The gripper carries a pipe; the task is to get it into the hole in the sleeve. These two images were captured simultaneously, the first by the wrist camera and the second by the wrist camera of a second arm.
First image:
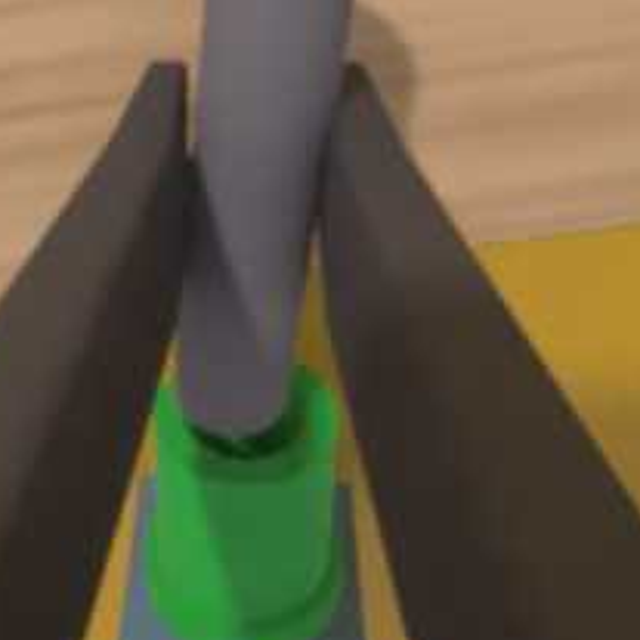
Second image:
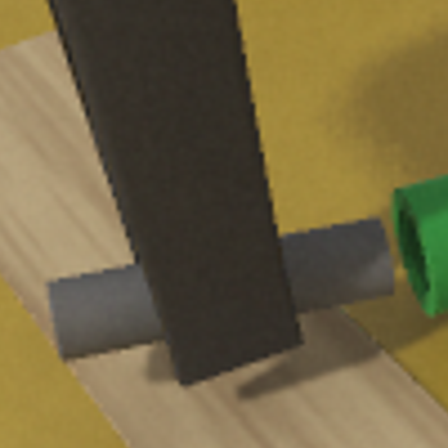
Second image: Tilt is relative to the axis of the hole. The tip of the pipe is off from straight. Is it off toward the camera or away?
toward
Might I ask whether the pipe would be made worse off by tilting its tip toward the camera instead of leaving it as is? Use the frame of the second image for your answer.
Yes
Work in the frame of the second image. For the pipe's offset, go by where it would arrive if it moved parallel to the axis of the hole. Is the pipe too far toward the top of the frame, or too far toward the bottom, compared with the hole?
Too far toward the top
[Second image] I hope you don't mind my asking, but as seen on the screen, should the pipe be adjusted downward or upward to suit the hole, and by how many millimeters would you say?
Downward, 1 mm
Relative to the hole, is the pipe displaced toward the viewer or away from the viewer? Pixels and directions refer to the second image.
Toward the viewer
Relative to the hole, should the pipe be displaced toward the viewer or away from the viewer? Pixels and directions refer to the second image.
Away from the viewer
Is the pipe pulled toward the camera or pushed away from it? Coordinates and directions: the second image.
pulled
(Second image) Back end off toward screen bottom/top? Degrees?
Toward screen top, 5°
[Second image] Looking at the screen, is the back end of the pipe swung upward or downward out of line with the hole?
upward
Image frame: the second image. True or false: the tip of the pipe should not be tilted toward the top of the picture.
False
